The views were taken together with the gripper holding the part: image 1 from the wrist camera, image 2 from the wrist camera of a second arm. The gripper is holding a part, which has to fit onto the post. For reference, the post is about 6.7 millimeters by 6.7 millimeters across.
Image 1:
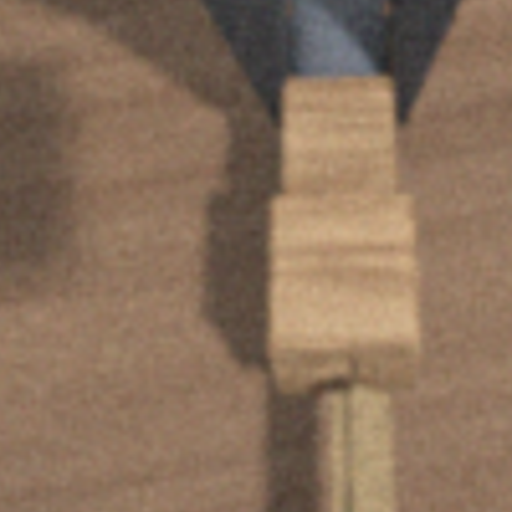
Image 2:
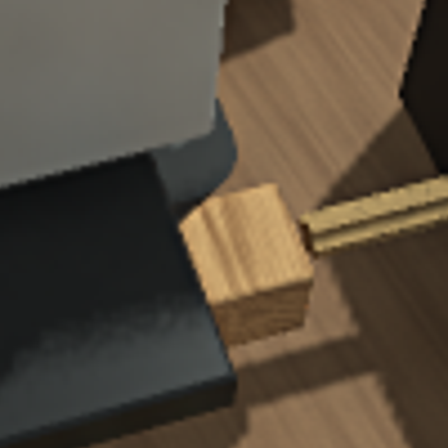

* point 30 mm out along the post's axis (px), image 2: (118, 287)
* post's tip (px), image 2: (306, 237)
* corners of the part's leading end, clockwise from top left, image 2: (274, 179), (316, 276), (303, 330), (264, 237)
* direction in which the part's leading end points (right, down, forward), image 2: [0.96, -0.24, 0.16]
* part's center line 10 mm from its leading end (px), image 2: (226, 272)
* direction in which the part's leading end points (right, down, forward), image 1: [0.03, 0.89, -0.46]
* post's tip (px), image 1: (360, 395)
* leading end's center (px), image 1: (345, 370)
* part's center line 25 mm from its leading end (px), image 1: (341, 183)
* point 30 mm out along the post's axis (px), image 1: (354, 168)
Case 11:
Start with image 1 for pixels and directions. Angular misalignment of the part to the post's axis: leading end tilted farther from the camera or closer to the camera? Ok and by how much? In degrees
0.0°
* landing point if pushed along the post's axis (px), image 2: (310, 250)
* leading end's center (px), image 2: (289, 255)
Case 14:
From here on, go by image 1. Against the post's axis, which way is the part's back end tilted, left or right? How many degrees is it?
0.0°
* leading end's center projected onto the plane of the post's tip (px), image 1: (346, 398)
